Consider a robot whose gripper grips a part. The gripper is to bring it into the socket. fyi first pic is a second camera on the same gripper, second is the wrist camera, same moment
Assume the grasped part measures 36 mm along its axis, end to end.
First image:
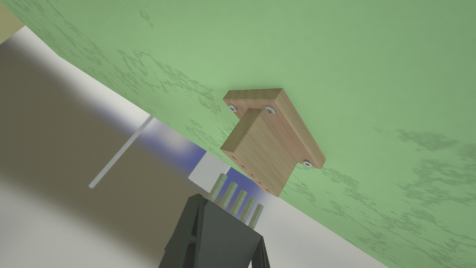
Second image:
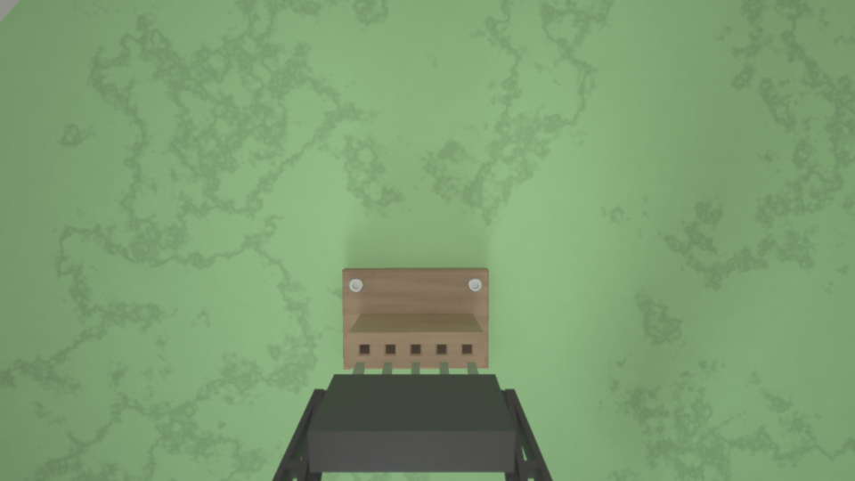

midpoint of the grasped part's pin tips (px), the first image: (244, 191)
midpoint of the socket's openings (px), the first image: (251, 174)
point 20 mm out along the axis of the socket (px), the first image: (229, 210)
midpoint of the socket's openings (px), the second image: (416, 349)
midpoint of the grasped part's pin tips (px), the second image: (415, 365)
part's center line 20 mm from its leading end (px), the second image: (414, 405)
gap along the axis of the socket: 8.7 mm
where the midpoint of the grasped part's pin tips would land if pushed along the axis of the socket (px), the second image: (416, 355)
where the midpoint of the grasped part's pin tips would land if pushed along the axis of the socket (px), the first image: (253, 175)

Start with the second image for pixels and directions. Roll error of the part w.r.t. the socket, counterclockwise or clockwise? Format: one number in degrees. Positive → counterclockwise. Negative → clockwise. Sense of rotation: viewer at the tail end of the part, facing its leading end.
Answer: 0

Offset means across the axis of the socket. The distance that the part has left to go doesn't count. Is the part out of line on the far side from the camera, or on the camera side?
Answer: On the far side from the camera, 1.9 mm.

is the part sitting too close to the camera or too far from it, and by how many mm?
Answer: too far from the camera, 1.9 mm

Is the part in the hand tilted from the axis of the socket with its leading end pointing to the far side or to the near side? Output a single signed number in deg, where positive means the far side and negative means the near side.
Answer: -7
